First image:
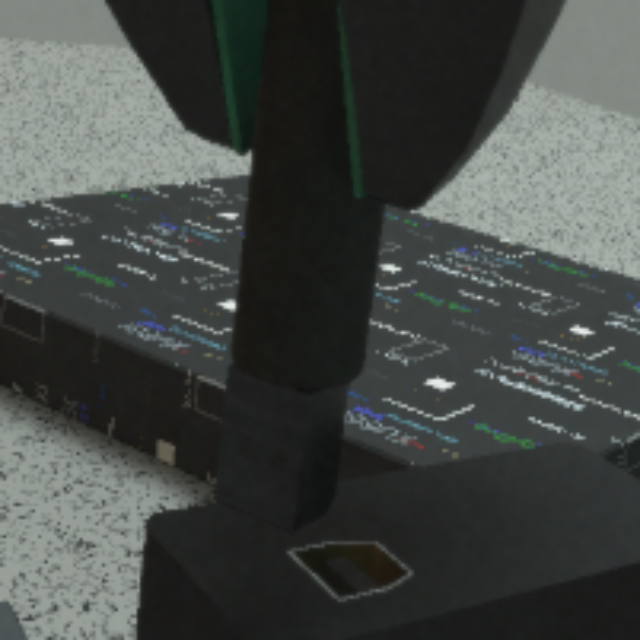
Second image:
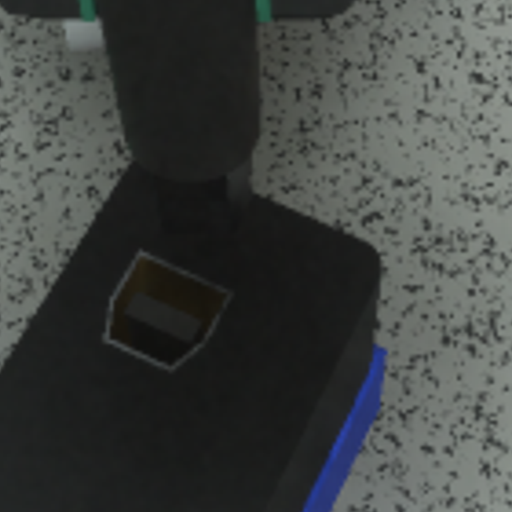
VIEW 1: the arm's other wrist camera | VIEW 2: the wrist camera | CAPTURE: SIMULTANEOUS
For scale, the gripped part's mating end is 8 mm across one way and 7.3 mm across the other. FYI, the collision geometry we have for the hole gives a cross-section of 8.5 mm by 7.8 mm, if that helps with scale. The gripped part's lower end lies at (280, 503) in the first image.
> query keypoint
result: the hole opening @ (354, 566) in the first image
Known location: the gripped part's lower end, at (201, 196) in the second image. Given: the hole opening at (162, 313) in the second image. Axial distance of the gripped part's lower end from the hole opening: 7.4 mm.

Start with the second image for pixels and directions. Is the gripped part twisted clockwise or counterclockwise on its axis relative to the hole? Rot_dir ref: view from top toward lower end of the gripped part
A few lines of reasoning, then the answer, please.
Across its lower end, its midline runs from (153, 194) to (250, 197)
Matched to the hole, that would run from (159, 177) to (244, 214)
So it's rolled about 24° counterclockwise
Final answer: counterclockwise
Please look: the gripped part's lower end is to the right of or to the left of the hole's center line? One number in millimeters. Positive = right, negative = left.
4.8
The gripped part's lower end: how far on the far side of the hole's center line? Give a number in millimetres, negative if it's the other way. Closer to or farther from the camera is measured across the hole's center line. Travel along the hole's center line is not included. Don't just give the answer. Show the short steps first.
The second image: lower end at (201, 196), hole at (162, 313)
The first image: lower end at (280, 503), hole at (354, 566)
Let g be the gap along the axis, d the offset away from the second image's camera, and s the offset to the right in the second image
s ≈ 4.8 mm
In the second image it looks 8.7 mm out along the axis: 0.39 g + 0.92 d - 0.04 s = 8.7
In the first image it looks 4.3 mm out along the axis: 0.88 g - 0.45 d + 0.15 s = 4.3
Solving: g = 7.4 mm, d = 6.5 mm
Final answer: 6.5
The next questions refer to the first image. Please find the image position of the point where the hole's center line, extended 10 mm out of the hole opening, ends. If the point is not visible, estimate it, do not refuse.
(368, 460)
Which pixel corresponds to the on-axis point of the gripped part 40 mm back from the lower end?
(338, 19)
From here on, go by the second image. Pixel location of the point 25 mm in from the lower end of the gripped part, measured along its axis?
(182, 35)
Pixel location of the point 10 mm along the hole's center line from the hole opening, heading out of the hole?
(152, 265)
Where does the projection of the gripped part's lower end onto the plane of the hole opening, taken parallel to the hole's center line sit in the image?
(206, 233)
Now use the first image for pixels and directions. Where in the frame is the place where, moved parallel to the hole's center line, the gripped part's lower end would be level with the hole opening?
(271, 585)
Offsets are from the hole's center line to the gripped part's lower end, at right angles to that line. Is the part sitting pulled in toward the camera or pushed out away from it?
Pulled in toward the camera, 4.5 mm.
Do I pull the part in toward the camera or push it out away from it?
Push it out away from the camera, 4.5 mm.
